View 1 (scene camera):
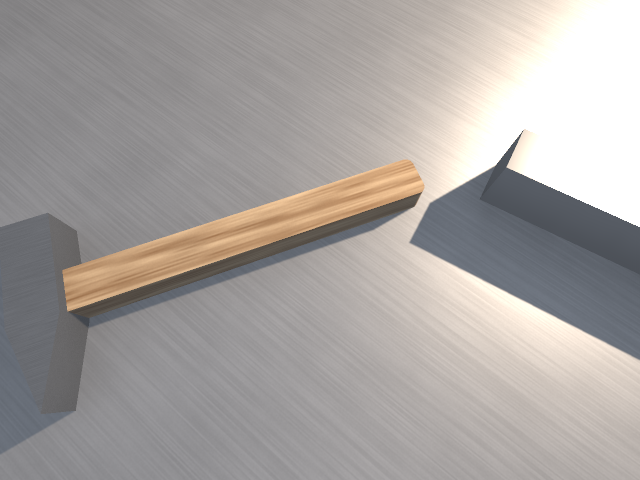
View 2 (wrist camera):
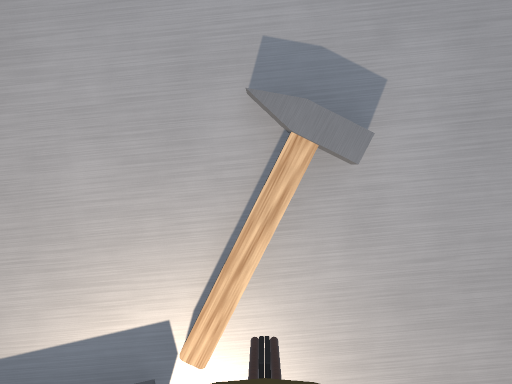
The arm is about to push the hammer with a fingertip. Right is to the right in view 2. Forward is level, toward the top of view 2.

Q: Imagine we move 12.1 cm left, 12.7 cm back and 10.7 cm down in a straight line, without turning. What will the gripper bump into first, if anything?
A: The solid steel bar
